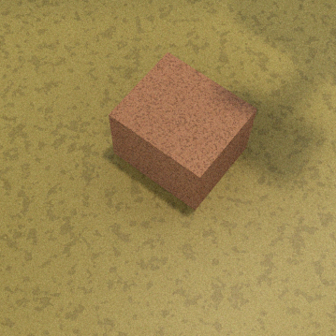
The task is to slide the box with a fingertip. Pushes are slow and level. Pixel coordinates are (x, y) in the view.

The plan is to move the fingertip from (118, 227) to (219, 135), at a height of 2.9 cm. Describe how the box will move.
It slides, and turns counterclockwise by about 50° (seen from above).
